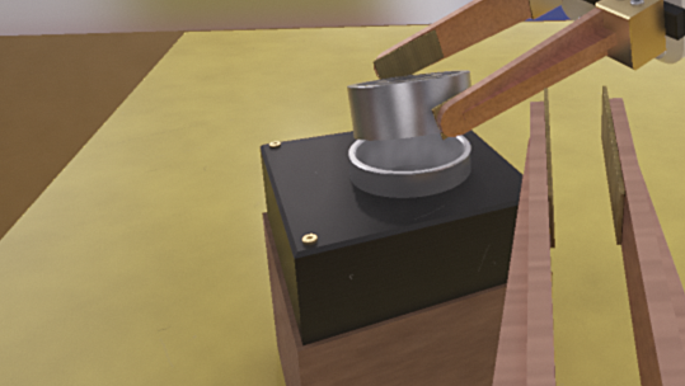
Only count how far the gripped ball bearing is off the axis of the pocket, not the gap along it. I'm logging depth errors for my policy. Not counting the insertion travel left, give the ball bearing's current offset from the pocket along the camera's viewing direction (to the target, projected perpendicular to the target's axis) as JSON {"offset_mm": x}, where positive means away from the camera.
{"offset_mm": -26}
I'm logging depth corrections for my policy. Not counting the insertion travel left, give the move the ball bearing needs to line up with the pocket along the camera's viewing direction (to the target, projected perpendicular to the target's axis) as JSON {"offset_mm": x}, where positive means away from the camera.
{"offset_mm": 26}
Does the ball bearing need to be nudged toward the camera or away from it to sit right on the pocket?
Away from it
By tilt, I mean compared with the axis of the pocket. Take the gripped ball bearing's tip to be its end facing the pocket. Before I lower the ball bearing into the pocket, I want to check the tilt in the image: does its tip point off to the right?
Yes
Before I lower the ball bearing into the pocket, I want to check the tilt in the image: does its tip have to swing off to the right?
No
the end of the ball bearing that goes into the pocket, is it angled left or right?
right
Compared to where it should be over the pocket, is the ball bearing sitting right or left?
right
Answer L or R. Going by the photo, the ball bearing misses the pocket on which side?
R
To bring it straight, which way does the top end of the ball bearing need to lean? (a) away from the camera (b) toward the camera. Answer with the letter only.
b
